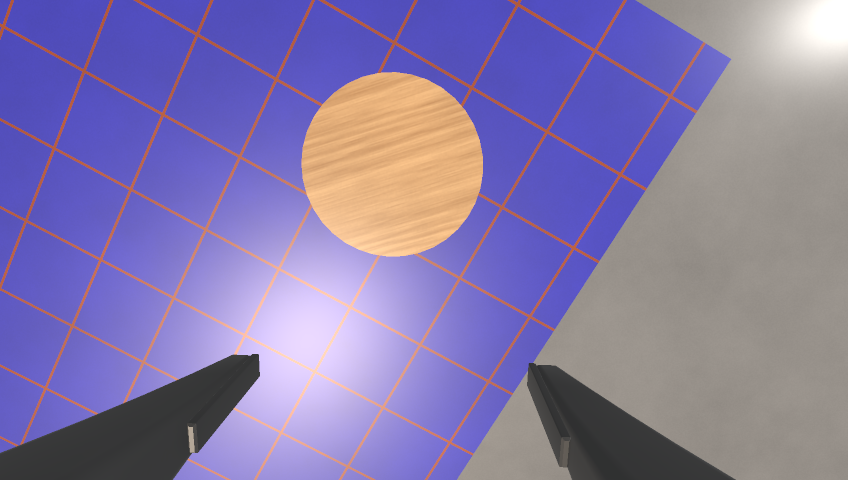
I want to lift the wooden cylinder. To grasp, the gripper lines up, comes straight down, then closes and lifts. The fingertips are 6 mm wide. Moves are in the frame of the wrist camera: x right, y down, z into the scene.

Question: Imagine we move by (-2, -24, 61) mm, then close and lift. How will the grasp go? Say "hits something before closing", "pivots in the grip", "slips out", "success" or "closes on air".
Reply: closes on air
